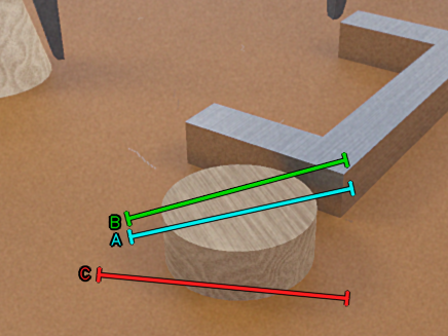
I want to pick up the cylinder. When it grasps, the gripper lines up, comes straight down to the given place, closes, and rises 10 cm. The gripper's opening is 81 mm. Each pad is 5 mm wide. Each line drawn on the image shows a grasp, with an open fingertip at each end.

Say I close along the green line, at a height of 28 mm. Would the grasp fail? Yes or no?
Yes
